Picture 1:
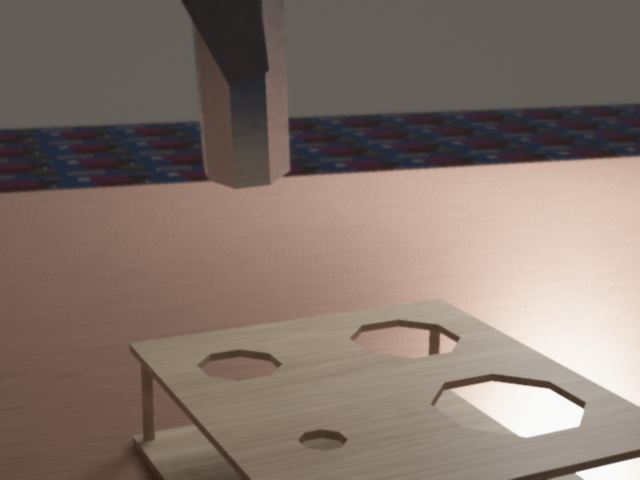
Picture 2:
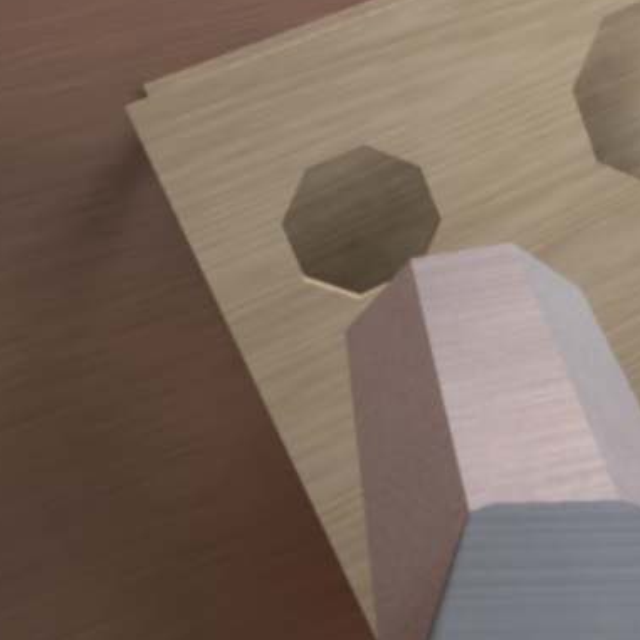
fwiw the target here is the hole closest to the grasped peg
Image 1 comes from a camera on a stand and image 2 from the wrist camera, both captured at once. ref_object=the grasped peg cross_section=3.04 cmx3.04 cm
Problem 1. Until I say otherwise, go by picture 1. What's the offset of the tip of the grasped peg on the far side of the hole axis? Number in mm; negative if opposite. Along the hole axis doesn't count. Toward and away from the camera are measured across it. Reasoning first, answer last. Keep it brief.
Picture 1: tip at (246, 167), hole at (239, 364)
Picture 2: tip at (469, 348), hole at (363, 222)
Let g be the gap along the axis, d the offset away from picture 1's camera, and s the offset to the right in picture 1
s ≈ 3.0 mm
In picture 1 it looks 72.5 mm out along the axis: 0.93 g + 0.37 d = 72.5
In picture 2 it looks 21.1 mm out along the axis: 0.28 g - 0.84 d + 0.47 s = 21.1
Solving: g = 77.1 mm, d = 2.2 mm
Answer: 2.2

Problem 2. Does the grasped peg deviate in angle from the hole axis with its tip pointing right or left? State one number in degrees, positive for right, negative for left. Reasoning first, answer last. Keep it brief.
Tip at (246, 167)
30 mm back along its center line: (242, 93)
If it were straight, that would be at (246, 86)
The difference has a component of 4.0 px left
At about 2.78 px/mm, that's 4.0 / 2.78 = 1.4 mm
Its tail end leans asin(1.4 / 30) = 3° that way, so its tip points right
Answer: 3

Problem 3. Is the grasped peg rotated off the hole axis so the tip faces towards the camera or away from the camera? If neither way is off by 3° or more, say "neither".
Away
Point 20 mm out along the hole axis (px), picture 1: (239, 315)
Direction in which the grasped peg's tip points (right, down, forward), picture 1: [0.02, 0.85, 0.53]
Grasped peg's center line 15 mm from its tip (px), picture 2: (492, 429)
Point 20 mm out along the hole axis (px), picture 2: (377, 248)
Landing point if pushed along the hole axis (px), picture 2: (377, 213)
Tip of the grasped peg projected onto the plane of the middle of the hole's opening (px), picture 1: (247, 362)
